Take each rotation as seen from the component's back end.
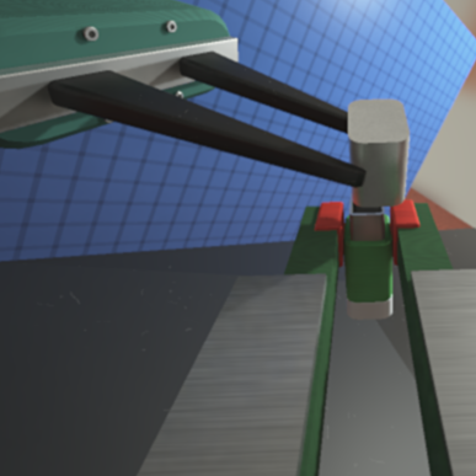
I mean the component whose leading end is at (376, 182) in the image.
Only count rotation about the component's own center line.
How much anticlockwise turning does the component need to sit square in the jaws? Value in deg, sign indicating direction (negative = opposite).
-24

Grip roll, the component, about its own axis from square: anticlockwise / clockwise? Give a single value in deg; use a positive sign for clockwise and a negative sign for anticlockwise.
-24
